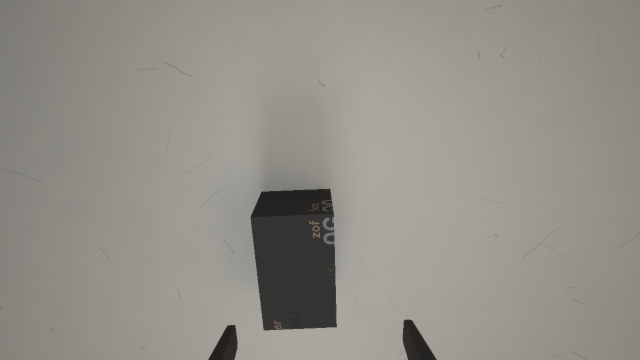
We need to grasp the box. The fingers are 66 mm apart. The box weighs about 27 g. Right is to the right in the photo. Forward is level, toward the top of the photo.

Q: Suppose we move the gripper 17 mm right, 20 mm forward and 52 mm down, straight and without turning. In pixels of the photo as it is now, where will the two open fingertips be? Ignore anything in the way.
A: [287, 228] and [411, 225]

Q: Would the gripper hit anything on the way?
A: Yes.
